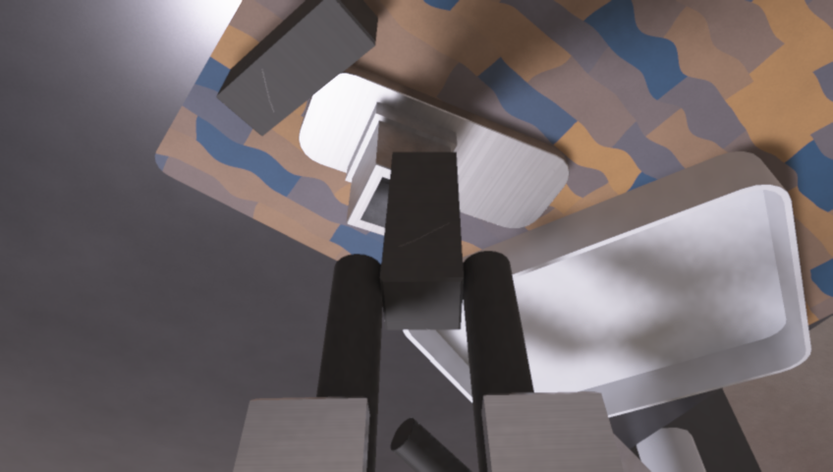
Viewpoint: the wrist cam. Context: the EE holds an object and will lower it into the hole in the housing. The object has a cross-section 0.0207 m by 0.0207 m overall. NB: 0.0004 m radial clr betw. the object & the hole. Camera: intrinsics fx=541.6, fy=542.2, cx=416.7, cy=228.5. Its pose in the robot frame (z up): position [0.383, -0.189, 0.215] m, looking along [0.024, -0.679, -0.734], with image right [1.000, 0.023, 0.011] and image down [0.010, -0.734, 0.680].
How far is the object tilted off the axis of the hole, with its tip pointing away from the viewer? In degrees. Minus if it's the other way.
+1

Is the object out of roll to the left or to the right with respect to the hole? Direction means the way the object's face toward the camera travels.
Left

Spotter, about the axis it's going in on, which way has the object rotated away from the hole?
Counterclockwise

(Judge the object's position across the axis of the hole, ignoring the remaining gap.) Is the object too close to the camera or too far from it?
Too close

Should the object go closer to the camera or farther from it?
Farther

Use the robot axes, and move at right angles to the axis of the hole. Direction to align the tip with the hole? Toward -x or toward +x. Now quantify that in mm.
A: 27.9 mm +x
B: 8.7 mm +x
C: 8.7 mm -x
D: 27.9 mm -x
C

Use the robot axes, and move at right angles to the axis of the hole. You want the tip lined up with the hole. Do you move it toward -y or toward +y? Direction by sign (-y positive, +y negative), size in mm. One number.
+14.9

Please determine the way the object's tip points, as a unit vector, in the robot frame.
[0.03, -0.01, -1.00]

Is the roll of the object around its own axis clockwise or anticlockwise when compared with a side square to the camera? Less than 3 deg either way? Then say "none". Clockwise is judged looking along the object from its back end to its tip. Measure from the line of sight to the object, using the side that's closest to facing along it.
none

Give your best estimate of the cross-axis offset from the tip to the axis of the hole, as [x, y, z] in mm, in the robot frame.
[-8.7, -14.9, 0.0]

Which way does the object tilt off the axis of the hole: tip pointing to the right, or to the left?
Right

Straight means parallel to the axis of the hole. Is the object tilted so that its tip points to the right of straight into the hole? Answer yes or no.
yes
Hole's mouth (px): (399, 208)
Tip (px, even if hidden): (424, 176)
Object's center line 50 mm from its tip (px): (422, 287)
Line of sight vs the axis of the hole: 41 deg

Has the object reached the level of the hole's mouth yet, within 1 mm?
Yes
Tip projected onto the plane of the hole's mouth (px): (424, 175)
